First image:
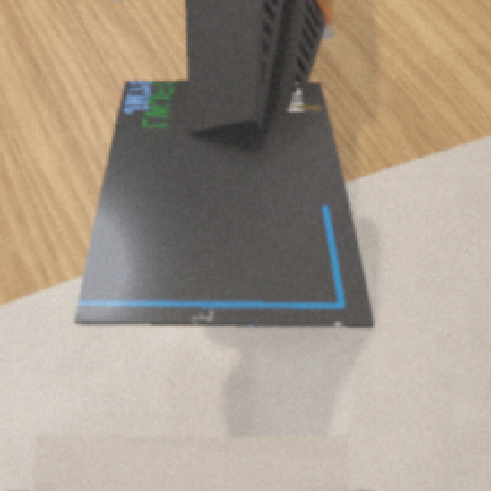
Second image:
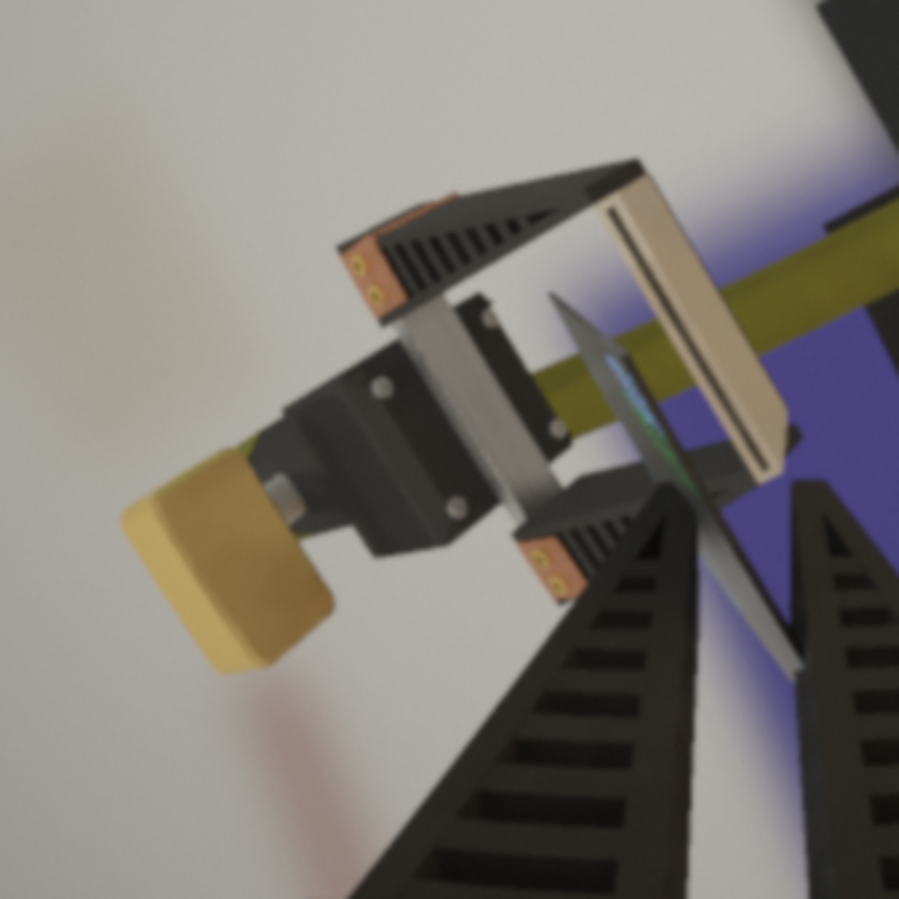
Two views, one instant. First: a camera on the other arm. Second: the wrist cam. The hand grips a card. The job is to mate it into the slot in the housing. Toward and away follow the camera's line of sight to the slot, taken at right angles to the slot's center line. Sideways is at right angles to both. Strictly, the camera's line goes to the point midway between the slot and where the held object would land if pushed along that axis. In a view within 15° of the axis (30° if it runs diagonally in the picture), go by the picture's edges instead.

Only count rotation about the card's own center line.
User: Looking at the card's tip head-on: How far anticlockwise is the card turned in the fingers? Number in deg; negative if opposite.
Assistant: -28

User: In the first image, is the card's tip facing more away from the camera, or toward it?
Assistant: toward

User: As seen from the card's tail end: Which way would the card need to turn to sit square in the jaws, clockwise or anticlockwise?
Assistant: clockwise
